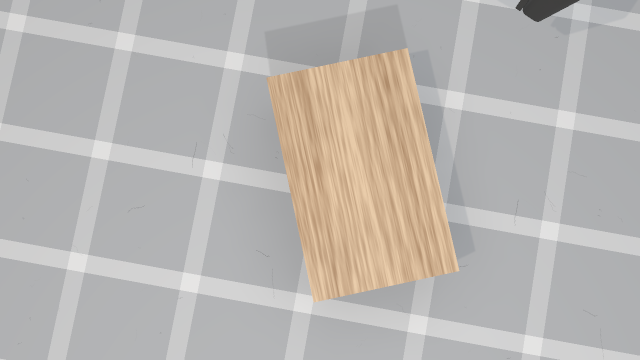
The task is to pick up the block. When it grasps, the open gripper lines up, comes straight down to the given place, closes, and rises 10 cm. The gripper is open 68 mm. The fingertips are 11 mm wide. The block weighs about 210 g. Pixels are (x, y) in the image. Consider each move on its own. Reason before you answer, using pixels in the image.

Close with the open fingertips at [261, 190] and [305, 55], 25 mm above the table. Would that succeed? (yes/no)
Way in: clear.
The fingers overlap it by 31 mm from their tips.
They meet a corner or a slope.
That's too steep for friction to hold.
Answer: no

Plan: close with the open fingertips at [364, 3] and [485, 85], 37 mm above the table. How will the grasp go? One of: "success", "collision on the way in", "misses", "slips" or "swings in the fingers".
Way in: clear.
Between the pads: nothing. They close 7 mm to the side of it.
Answer: misses
